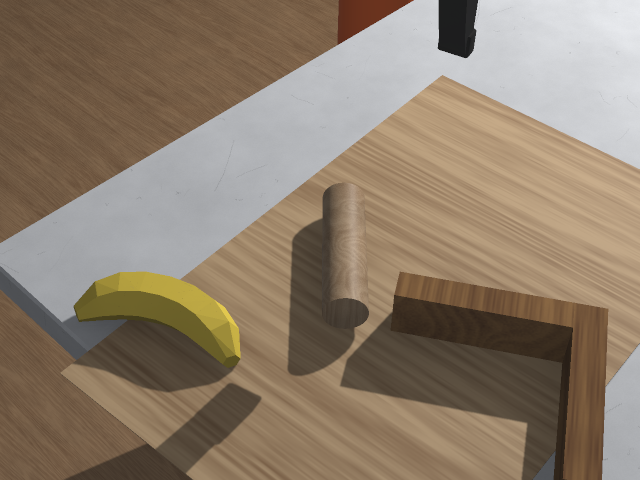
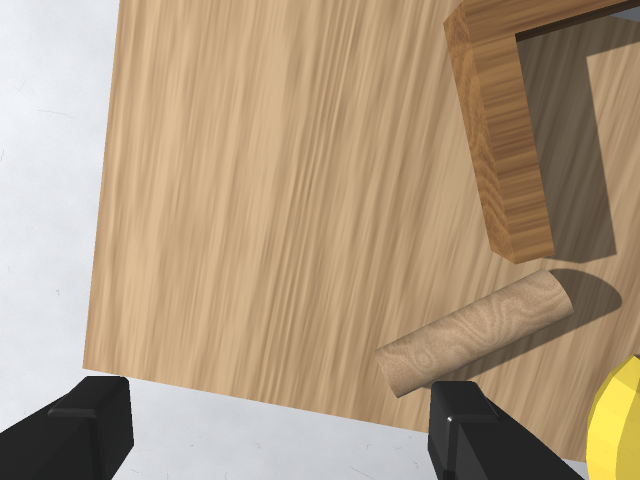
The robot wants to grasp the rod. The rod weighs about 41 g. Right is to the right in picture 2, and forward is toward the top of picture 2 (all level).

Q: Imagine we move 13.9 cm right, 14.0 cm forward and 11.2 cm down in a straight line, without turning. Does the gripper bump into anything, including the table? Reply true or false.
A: false
